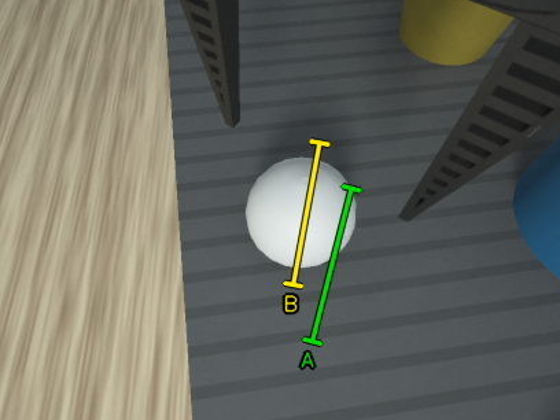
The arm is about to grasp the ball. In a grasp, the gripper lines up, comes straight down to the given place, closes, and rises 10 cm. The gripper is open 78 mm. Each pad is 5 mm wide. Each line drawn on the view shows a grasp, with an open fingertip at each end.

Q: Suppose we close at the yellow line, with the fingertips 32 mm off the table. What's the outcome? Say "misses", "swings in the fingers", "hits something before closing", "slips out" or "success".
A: success
